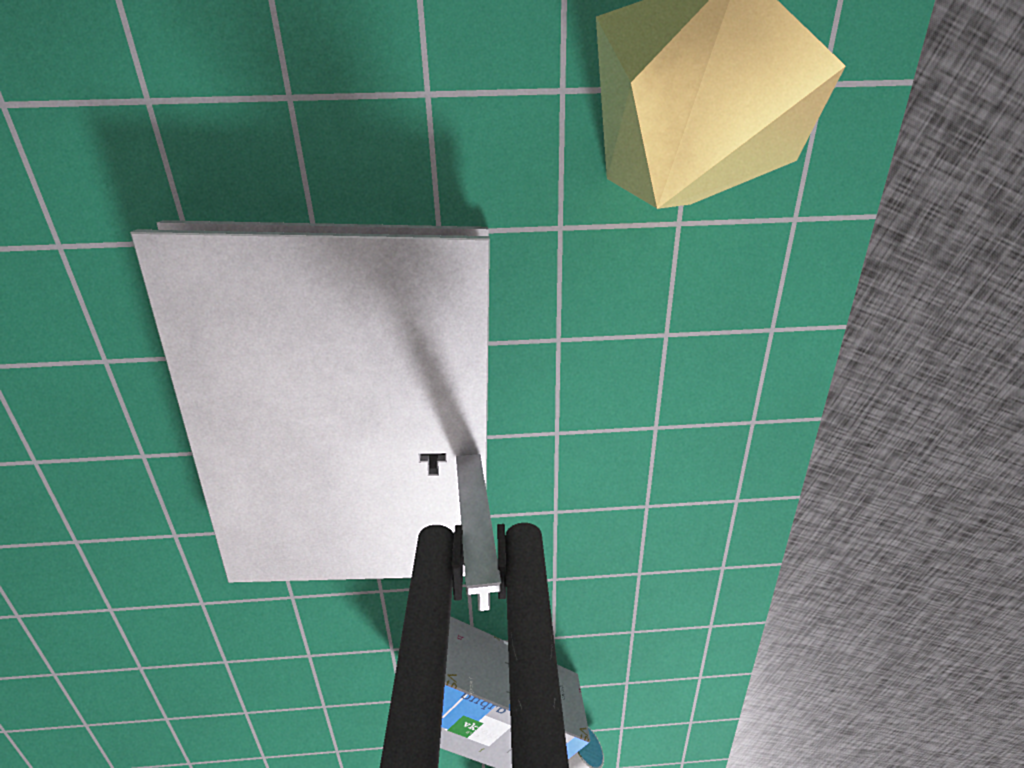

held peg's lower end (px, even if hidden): (468, 464)
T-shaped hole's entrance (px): (432, 464)
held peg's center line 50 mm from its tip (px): (481, 578)
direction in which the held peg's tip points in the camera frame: [-0.14, -0.40, 0.90]
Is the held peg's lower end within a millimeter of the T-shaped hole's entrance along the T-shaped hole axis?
yes
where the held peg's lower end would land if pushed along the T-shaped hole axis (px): (468, 463)
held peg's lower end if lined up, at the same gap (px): (432, 465)
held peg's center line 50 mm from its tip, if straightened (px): (467, 586)
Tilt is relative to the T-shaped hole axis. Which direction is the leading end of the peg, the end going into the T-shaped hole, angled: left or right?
left
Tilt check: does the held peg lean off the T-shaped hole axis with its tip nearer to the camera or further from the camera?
further
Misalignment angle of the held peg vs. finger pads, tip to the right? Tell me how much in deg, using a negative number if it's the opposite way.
-6
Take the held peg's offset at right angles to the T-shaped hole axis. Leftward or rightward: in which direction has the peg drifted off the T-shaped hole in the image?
Rightward
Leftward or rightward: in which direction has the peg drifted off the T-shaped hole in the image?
Rightward
